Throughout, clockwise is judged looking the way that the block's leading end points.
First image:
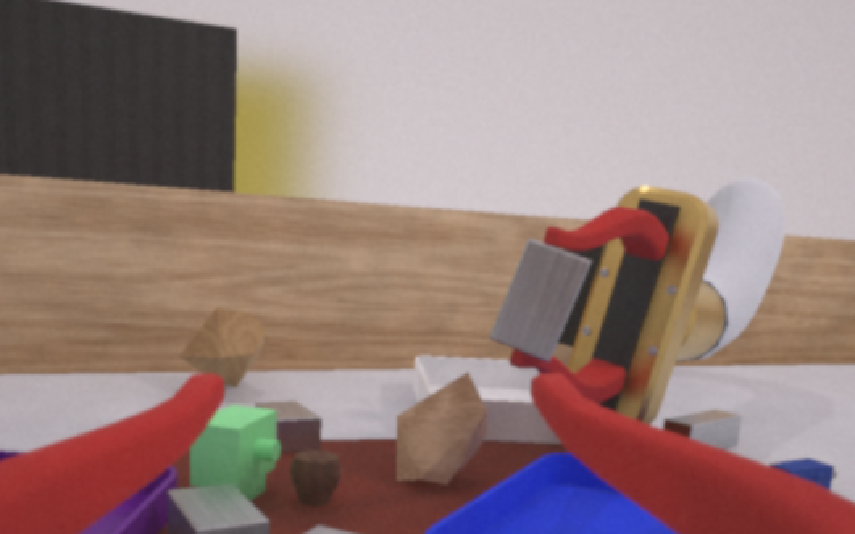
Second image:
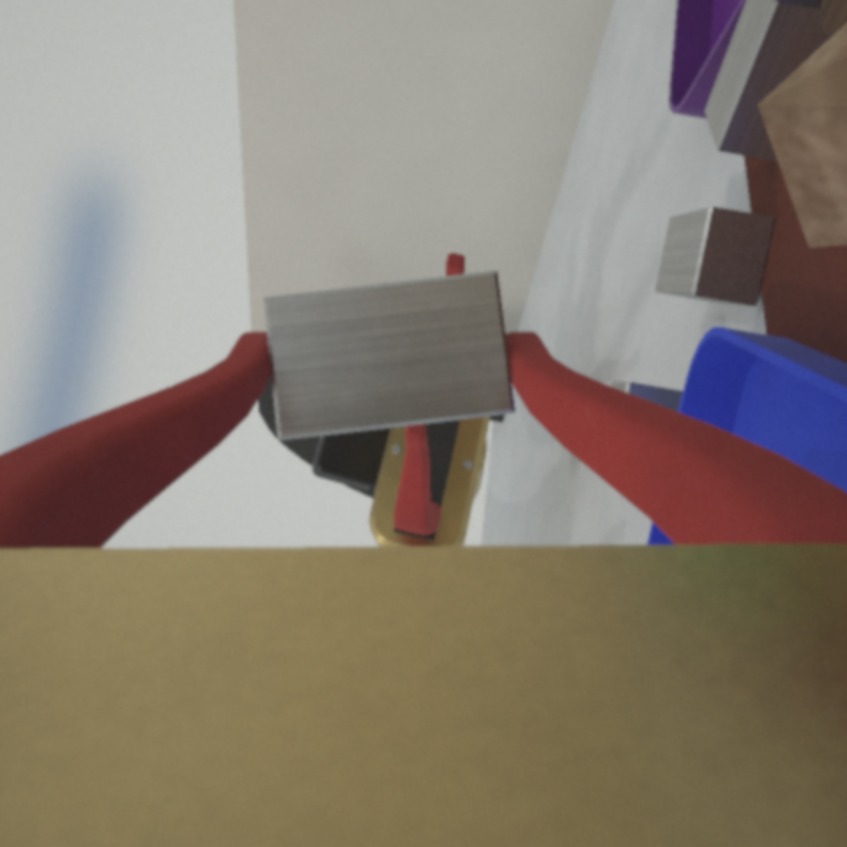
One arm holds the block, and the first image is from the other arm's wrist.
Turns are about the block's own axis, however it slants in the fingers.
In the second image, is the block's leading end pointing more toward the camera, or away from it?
Away

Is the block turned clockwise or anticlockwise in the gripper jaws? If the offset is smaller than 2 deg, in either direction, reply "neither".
Anticlockwise
